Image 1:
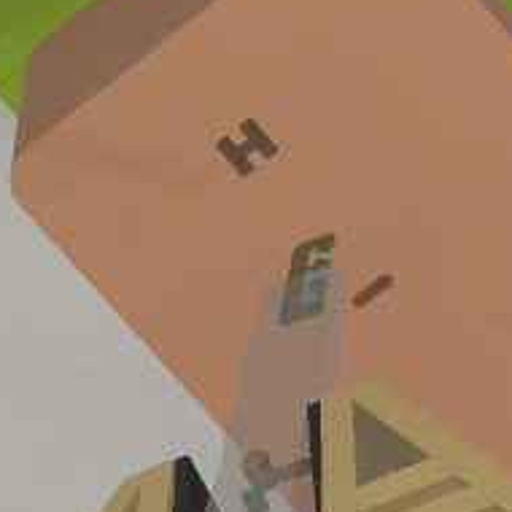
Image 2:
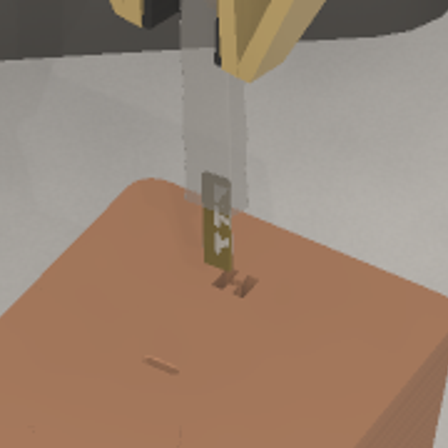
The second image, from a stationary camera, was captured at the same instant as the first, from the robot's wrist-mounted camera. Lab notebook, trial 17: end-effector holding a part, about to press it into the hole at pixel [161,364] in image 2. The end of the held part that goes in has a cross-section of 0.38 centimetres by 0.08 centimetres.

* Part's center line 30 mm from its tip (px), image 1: (267, 478)
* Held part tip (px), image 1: (315, 243)
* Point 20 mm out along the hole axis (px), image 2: (181, 213)
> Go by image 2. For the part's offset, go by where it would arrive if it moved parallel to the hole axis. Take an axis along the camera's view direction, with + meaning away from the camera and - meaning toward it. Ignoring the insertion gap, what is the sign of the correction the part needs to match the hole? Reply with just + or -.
-
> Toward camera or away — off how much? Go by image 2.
9 mm away from the camera.
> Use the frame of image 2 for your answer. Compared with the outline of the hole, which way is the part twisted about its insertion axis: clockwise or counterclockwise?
It's twisted clockwise.
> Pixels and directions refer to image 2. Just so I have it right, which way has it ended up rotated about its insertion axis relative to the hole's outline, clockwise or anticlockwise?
Clockwise
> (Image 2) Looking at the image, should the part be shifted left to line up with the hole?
Yes
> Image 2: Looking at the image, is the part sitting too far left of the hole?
No
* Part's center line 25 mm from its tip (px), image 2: (212, 50)
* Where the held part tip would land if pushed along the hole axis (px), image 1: (306, 203)
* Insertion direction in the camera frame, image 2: [-0.09, 0.72, 0.69]
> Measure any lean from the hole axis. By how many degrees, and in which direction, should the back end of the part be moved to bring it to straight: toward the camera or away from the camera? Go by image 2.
9°, toward the camera
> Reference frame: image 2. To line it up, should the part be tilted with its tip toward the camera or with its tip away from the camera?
Tilt it 9° with its tip away from the camera.
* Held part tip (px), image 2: (218, 265)
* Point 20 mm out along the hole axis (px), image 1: (407, 422)
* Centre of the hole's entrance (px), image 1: (372, 292)
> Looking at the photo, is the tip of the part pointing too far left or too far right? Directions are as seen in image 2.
It's pointing too far right.
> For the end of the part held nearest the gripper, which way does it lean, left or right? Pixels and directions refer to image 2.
left
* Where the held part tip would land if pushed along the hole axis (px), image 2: (210, 318)
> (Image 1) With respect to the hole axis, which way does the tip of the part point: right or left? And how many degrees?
Right, 12°
